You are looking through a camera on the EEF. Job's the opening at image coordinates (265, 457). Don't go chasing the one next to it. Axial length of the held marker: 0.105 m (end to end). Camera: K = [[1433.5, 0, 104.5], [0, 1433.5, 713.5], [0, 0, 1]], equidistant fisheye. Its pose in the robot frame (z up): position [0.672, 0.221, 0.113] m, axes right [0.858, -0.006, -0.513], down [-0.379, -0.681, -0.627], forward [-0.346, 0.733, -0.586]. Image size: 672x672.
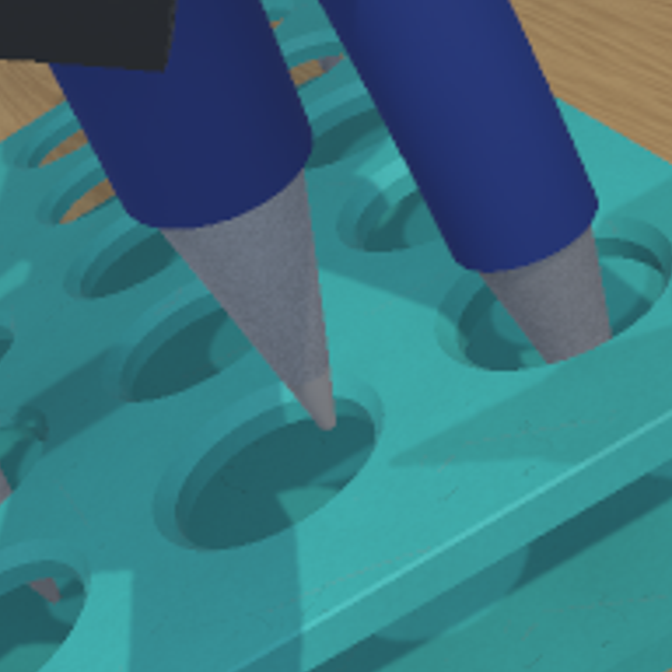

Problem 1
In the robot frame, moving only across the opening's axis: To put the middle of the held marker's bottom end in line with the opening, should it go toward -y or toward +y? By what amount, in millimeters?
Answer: +y, 12.0 mm

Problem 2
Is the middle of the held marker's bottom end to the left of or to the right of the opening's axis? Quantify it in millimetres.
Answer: right, 7.5 mm

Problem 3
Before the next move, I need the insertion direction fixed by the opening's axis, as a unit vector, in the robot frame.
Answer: [0.00, 0.00, -1.00]

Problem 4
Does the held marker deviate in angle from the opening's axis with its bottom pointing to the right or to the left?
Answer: left

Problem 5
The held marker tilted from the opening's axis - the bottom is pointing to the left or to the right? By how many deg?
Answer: left, 5 degrees

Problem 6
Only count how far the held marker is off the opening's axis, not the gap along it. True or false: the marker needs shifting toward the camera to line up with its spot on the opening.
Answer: False

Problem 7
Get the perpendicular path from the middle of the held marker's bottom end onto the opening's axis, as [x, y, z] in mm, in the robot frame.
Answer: [-9.8, 12.0, 0.0]

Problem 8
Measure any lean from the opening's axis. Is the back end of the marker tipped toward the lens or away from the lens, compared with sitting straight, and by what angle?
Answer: Toward the lens, 14°

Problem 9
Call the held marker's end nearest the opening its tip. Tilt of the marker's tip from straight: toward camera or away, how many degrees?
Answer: Away, 14°

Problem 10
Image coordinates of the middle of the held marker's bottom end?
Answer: (327, 423)

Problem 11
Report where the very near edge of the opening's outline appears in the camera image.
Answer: (295, 512)

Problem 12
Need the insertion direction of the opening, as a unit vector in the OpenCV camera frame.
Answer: [0.51, 0.63, 0.59]

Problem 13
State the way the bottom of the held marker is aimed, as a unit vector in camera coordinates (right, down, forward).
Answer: [0.38, 0.51, 0.77]

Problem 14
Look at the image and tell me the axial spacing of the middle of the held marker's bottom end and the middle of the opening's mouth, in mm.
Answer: 8.0 mm

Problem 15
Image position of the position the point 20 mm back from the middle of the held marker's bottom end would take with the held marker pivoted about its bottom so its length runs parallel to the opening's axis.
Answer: (233, 265)

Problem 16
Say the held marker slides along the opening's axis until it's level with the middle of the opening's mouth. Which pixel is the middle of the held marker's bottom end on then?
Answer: (360, 480)
